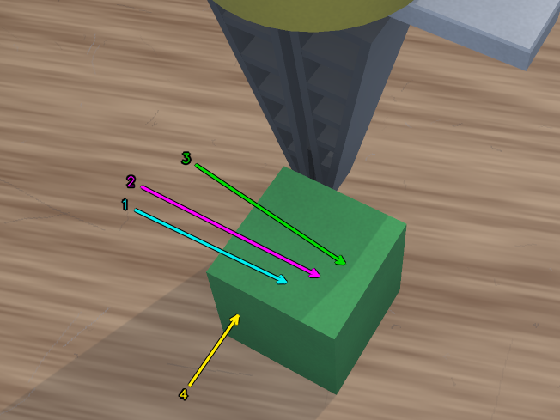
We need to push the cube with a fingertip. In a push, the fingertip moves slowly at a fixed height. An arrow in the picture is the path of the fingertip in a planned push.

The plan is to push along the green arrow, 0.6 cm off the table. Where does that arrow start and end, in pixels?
From (196, 165) to (343, 263)

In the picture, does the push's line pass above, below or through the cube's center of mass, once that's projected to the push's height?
Above it

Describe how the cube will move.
It slides, and turns clockwise by about 40° (seen from above).
